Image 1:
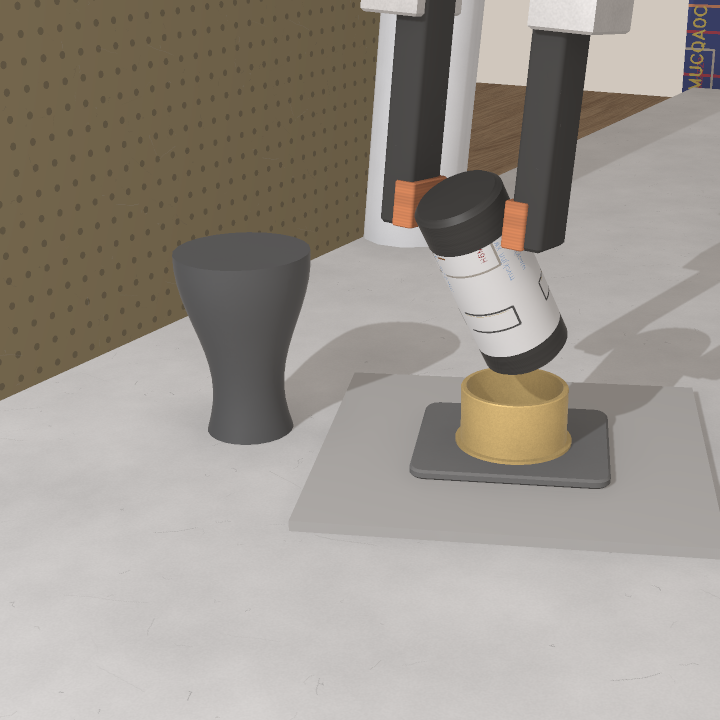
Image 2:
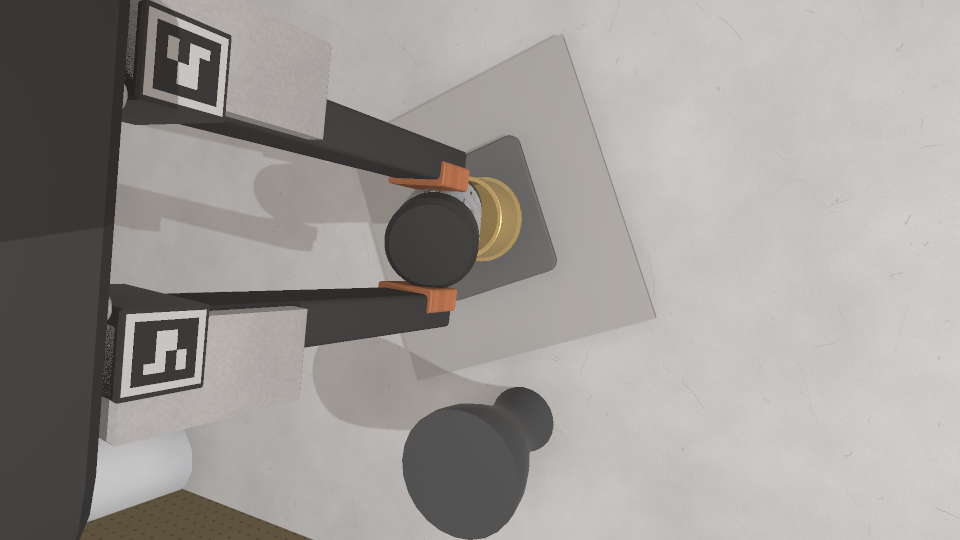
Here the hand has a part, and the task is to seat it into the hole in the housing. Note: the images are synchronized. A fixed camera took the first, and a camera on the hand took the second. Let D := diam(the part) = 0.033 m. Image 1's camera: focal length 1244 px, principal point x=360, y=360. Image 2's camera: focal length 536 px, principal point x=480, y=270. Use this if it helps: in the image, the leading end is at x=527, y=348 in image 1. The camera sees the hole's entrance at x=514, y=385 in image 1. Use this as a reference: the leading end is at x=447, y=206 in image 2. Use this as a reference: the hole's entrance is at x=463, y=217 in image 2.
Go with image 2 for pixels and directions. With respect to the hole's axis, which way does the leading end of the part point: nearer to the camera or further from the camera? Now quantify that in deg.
Further, 25°
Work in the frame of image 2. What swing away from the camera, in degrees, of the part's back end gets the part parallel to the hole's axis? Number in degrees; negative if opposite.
25
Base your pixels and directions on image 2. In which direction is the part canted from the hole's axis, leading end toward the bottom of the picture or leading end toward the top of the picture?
Up
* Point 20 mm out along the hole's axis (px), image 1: x=516, y=336
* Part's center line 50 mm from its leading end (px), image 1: x=479, y=245
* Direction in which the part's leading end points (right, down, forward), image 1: [0.42, 0.74, 0.53]
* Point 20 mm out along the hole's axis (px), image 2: x=444, y=215
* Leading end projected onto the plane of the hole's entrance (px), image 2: x=461, y=208
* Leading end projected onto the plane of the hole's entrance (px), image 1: x=526, y=386
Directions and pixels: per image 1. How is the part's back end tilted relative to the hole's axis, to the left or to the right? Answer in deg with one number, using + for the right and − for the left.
-22
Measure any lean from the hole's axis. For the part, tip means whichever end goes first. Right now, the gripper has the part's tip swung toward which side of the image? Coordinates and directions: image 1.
Right
